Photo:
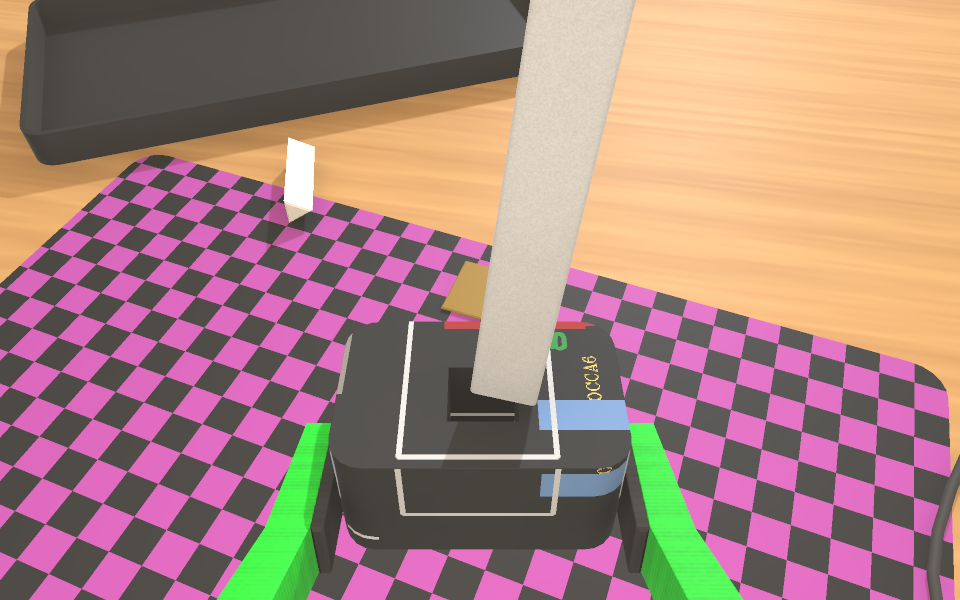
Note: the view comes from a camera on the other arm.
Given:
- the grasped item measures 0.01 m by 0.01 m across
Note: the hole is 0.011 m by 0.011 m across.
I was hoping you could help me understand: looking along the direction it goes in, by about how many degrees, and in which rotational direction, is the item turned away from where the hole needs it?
11° clockwise

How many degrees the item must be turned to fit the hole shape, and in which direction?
11° counterclockwise

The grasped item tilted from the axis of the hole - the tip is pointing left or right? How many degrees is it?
6° left

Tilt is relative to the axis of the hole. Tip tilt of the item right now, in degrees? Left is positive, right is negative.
+6°

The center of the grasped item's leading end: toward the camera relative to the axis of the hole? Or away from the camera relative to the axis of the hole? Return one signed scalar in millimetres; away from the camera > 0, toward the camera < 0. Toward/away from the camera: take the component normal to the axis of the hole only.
0

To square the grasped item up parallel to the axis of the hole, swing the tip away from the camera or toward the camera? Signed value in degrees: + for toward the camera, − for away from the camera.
-1

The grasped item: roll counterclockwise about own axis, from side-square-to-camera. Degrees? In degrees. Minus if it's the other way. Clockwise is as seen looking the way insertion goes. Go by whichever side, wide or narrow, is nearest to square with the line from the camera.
-1

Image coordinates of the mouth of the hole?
[482, 393]

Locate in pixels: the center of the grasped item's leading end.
[507, 375]

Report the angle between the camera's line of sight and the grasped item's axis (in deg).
43

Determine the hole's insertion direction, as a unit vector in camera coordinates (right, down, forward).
[0.00, 0.74, 0.67]

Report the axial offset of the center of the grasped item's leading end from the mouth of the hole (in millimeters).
4

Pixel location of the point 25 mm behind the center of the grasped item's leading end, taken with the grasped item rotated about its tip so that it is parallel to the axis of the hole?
[512, 246]

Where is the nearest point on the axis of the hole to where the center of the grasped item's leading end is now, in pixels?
[482, 375]

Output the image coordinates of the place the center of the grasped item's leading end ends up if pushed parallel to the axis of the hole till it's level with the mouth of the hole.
[507, 393]
